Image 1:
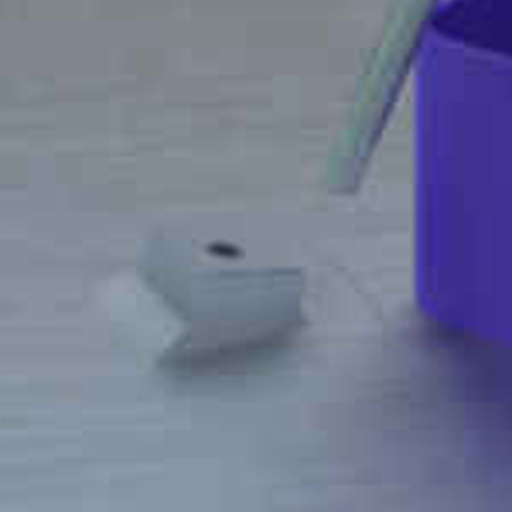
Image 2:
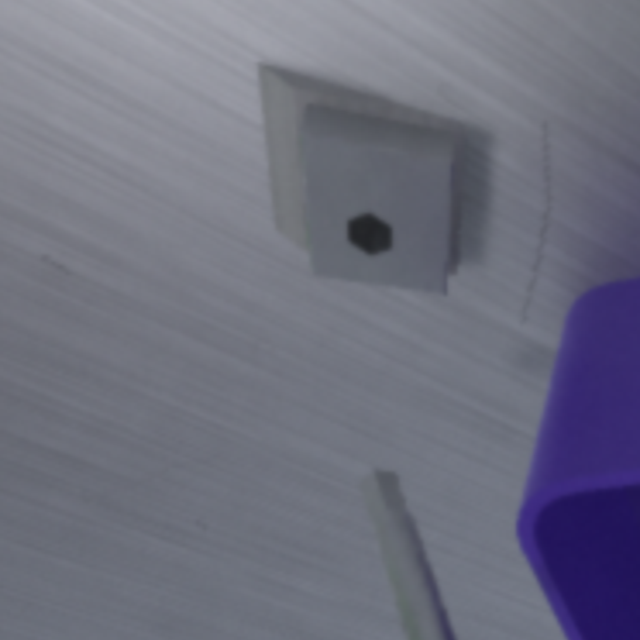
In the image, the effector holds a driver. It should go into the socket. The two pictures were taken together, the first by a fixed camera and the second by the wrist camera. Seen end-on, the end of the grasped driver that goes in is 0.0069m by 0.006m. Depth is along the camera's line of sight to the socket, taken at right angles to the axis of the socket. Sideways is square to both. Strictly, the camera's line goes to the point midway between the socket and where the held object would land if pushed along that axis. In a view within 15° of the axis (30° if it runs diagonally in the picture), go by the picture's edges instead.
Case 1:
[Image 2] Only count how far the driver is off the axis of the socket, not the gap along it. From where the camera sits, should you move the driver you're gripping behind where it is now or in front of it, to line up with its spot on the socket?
In front
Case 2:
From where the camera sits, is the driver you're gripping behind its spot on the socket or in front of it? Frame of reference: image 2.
Behind
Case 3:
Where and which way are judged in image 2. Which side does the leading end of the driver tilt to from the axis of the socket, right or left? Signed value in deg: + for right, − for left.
-15
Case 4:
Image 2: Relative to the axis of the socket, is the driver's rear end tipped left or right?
Right
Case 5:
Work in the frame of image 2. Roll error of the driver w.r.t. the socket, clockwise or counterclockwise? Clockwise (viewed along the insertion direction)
Counterclockwise
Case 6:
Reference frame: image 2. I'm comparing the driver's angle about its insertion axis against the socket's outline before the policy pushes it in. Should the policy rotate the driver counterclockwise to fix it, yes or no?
No.
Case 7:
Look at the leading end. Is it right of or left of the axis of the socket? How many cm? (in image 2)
Right, 0.49 cm
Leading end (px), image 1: [335, 189]
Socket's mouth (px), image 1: [225, 250]
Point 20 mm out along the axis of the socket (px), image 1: [244, 145]
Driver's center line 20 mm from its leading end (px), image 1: [381, 81]
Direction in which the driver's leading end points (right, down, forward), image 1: [-0.39, 0.92, 0.08]
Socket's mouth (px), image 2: [370, 234]
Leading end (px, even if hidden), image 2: [379, 482]
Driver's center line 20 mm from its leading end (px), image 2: [408, 569]
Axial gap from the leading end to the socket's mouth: 2.46 cm
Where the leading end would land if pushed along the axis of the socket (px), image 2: [386, 390]
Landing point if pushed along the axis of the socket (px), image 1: [310, 324]
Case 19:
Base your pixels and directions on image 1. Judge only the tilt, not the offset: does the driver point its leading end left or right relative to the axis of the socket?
Left
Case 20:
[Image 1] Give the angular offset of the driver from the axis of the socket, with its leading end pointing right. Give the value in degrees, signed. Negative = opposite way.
-13
